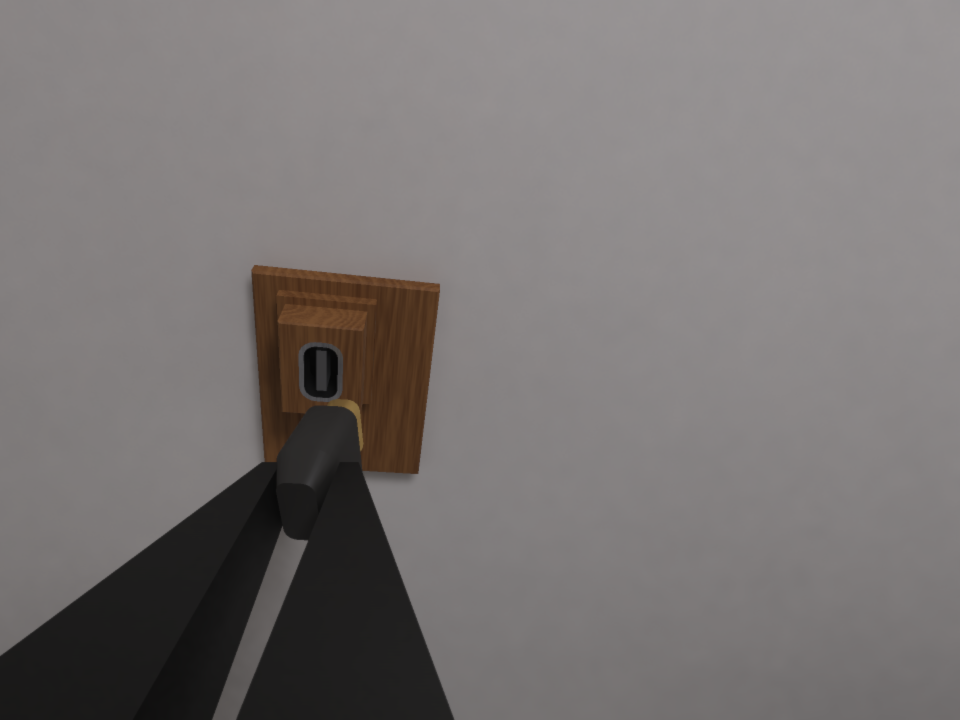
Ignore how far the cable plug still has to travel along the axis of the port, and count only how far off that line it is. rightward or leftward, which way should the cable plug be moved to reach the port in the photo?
leftward
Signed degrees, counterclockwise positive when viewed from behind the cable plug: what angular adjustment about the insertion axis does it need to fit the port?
-8
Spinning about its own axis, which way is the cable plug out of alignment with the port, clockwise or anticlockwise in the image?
It's out anticlockwise.
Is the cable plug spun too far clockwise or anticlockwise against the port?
anticlockwise
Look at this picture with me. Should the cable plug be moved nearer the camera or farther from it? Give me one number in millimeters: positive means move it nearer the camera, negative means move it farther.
+6 mm
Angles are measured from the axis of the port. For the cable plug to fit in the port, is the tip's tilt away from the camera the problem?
Yes
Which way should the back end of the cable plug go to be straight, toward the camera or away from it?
Away from the camera, by 4°.
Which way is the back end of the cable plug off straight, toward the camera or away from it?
Toward the camera, by 4°.
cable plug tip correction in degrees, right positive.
-10
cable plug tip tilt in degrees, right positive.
10
